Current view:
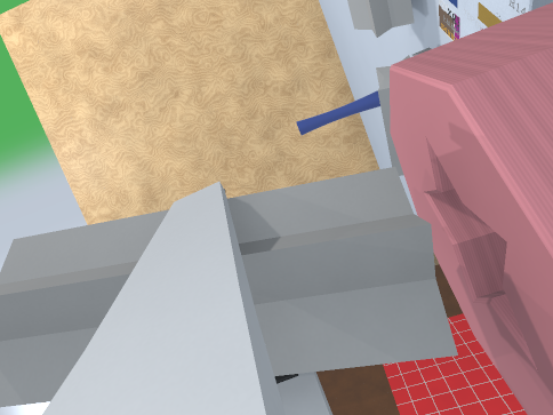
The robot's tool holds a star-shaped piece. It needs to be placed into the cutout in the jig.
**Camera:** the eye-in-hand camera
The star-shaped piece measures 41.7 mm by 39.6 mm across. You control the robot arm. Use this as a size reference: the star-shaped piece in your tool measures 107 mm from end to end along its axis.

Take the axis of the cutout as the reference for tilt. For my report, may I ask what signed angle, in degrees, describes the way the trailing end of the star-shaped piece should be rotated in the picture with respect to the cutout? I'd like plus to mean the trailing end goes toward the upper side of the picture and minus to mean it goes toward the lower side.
-8°
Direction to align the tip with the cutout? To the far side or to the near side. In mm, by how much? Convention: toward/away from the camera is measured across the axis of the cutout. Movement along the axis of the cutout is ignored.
near side, 0.7 mm
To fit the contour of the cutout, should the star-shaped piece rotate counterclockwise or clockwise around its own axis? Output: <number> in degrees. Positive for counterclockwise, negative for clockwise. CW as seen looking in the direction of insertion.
-17
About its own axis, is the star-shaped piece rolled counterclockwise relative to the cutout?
yes
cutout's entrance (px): [466, 244]
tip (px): [419, 258]
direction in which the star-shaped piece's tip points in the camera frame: [0.96, -0.21, -0.17]
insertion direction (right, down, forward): [0.92, -0.35, -0.16]
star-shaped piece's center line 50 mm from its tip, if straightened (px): [220, 320]
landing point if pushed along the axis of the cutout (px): [466, 244]
